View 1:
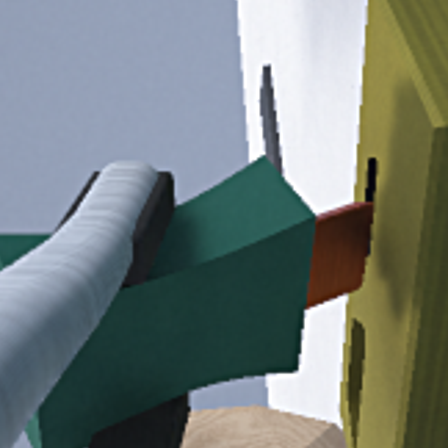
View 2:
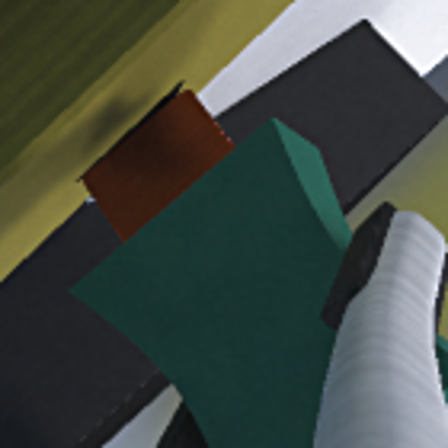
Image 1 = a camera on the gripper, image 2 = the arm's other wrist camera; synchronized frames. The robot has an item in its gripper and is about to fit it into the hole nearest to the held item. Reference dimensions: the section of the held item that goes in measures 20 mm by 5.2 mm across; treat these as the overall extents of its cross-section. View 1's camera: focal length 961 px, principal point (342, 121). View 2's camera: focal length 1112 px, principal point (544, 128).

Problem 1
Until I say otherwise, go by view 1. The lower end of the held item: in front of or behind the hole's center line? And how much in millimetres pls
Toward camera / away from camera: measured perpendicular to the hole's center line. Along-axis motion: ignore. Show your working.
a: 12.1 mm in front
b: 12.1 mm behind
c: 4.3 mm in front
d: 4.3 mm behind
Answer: View 1: leading end at (360, 238), hole at (369, 200)
View 2: leading end at (143, 137), hole at (134, 131)
Let g be the gap along the axis, d the offset away from view 1's camera, and s the offset downward in view 1
s ≈ 6.4 mm
In view 1 it looks 2.0 mm out along the axis: 0.98 g + 0.2 d = 2.0
In view 2 it looks 0.2 mm across the axis (right is positive): 0.81 d + 0.58 s = 0.2
Solving: g = 2.9 mm, d = -4.3 mm
Answer: c

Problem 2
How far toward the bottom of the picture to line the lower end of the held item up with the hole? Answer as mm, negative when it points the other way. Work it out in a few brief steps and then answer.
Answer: Leading end at (360, 238), hole at (369, 200)
Gap along the axis ≈ 3.0 mm
Pushed straight in, it lands at (377, 236)
Its miss has a component of 36.8 px toward the bottom of the picture
Scale that way ≈ 5.72 px/mm
Offset = 36.8 / 5.72 = 6.4 mm
Answer: -6.4

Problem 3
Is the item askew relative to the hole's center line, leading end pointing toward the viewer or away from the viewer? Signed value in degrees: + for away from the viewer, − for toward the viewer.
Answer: +19
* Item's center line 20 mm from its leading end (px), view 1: (258, 274)
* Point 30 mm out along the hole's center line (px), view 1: (199, 214)
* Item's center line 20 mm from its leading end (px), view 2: (216, 239)
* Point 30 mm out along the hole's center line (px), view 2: (275, 273)
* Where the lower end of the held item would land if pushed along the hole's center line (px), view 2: (128, 122)

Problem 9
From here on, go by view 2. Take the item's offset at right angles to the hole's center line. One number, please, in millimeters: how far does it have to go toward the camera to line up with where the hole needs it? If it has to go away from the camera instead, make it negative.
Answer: -7.8 mm
